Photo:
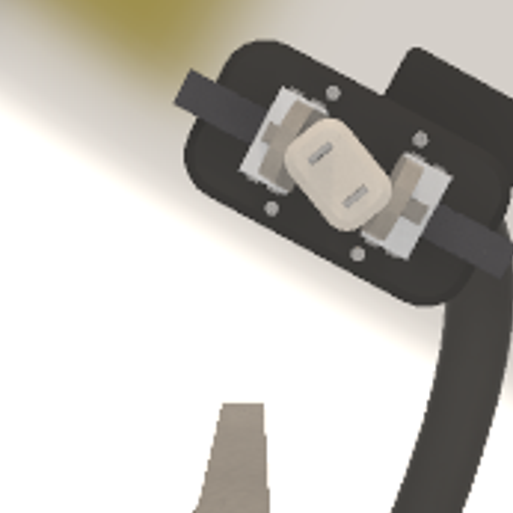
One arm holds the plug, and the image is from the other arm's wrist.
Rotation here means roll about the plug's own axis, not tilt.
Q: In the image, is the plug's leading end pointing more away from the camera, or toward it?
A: toward

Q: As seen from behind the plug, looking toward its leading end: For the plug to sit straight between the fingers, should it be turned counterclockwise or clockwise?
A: clockwise
